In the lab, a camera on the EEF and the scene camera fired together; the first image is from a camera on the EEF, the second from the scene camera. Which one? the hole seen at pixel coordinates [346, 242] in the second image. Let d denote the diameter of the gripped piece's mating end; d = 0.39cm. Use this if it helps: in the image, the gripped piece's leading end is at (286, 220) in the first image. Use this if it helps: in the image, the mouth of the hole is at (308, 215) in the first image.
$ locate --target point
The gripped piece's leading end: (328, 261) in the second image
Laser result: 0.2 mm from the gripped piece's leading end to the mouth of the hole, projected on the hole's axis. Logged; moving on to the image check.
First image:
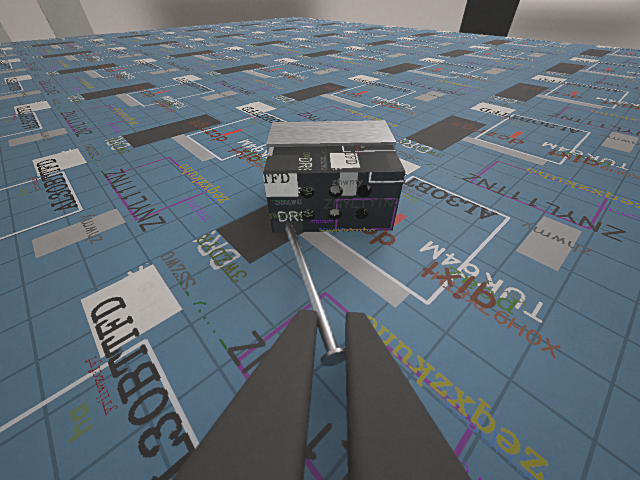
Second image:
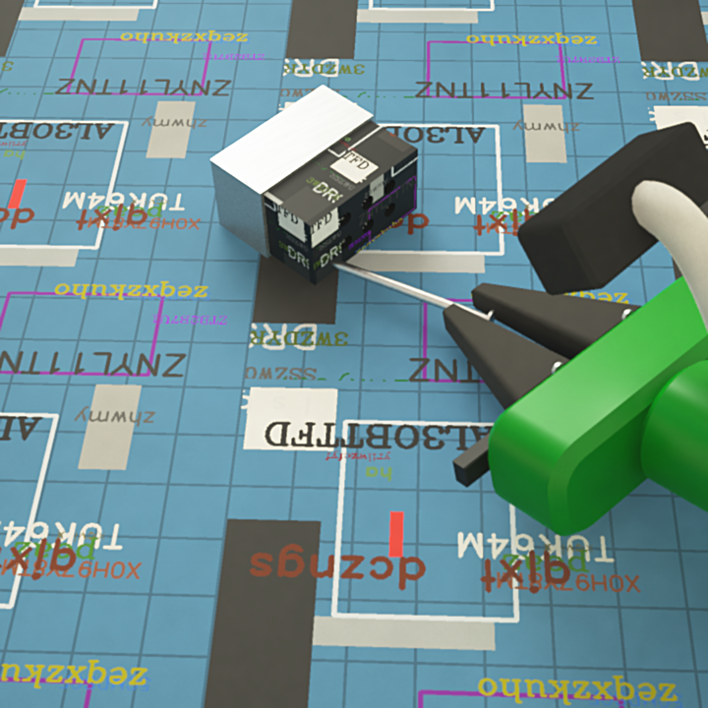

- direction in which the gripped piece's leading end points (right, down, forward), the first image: [-0.29, -0.65, 0.70]
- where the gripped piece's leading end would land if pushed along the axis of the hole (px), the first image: (286, 219)
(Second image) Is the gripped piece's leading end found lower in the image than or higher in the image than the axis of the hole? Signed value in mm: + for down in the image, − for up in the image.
10
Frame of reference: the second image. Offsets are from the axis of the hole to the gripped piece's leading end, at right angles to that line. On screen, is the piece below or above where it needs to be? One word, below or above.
below
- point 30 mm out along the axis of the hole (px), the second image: (404, 281)
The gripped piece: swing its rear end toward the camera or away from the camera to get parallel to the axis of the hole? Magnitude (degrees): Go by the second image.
toward, 9 degrees
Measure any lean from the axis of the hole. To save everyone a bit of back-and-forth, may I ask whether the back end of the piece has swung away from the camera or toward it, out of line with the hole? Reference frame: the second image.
Away
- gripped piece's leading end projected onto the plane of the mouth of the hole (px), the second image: (328, 260)
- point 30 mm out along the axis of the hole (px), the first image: (307, 263)
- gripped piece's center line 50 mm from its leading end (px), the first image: (318, 309)
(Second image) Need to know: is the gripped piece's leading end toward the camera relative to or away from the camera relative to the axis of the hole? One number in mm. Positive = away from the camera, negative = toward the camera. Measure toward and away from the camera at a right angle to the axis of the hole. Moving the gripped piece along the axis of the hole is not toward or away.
-4
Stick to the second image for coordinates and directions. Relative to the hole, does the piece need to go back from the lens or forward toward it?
Back from the lens, 4 mm.
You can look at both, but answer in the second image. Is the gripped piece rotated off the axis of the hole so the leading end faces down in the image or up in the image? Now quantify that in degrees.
down, 13 degrees
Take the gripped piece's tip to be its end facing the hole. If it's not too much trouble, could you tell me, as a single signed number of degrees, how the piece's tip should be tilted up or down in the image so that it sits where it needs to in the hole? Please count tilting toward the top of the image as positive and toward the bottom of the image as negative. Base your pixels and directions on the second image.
+13°
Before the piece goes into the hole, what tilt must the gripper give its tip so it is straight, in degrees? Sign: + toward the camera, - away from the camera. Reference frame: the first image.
+2°
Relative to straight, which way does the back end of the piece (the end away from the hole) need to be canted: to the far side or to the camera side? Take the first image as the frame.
Far side
